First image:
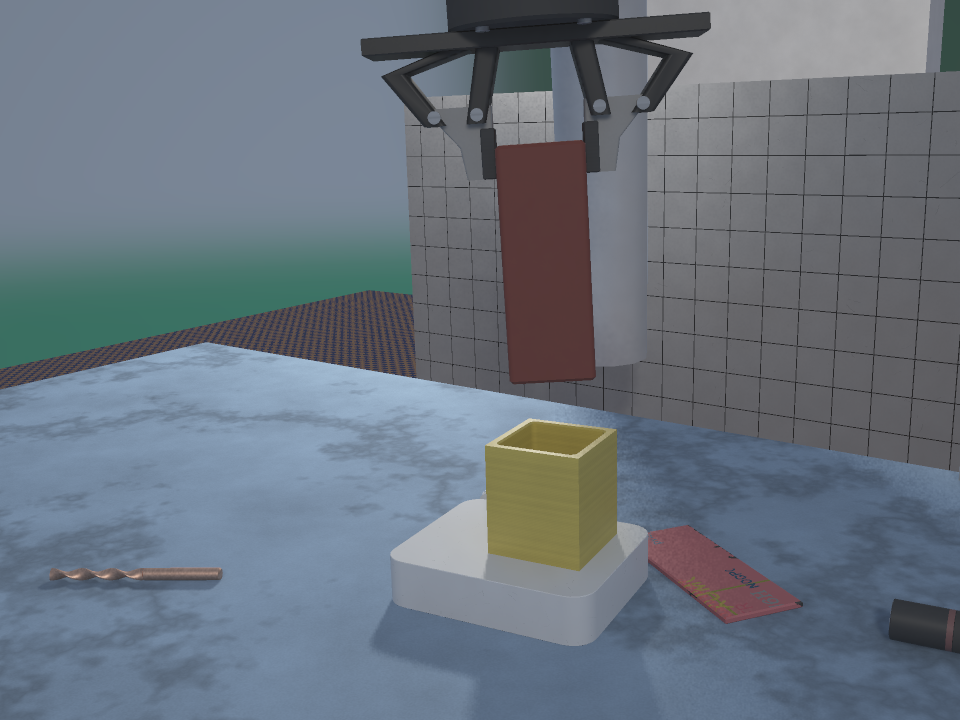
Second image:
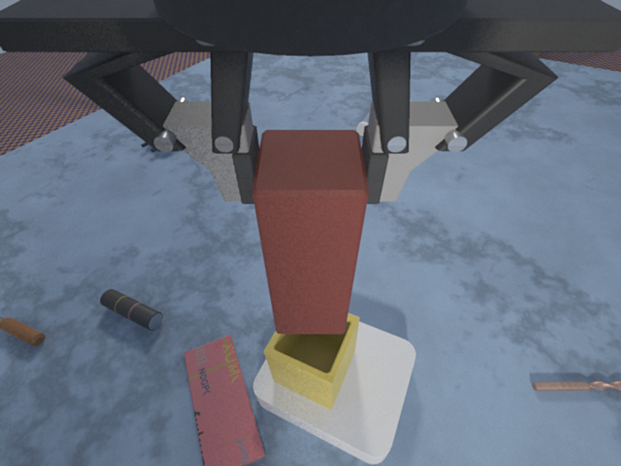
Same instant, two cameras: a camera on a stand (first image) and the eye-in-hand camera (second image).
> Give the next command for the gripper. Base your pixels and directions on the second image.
Swing the gripped square peg's tail end 2° to the left, pivoting on its tip. Twist it 25° clockwise, as seen from its tail end. Shift the gripped square peg 2.5 mm nearer to the camera. Then slide it straight in.
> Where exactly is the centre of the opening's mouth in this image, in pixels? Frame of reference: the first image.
(552,437)
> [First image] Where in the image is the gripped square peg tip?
(552,373)
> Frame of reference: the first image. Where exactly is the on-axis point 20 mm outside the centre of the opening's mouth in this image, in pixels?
(551,387)
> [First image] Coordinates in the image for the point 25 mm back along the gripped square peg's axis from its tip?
(548,307)
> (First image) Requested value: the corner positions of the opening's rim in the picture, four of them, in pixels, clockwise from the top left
(496,444), (532,421), (606,430), (573,454)
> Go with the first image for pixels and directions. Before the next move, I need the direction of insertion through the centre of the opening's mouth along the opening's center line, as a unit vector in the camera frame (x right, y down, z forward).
[0.03, 0.97, 0.23]
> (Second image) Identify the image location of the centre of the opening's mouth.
(313,333)
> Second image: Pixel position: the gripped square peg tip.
(310,304)
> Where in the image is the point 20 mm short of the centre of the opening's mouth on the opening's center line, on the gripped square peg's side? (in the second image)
(311,315)
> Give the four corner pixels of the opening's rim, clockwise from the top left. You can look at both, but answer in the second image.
(299,299), (351,320), (328,374), (272,348)
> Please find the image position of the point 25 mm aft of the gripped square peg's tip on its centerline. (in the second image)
(310,274)
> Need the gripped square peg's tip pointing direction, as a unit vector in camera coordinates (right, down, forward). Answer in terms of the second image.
[0.00, 0.66, 0.75]
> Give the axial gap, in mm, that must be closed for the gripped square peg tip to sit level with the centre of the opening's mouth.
26.0 mm
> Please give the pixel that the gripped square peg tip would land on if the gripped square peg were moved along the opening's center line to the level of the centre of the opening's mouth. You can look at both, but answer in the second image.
(312,329)
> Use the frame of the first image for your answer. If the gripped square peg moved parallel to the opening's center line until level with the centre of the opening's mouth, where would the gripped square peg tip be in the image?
(553,439)
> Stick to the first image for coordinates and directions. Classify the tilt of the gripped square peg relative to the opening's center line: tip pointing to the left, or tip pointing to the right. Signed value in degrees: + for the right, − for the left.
2
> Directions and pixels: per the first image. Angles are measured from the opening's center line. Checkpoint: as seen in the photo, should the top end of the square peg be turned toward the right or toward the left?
right
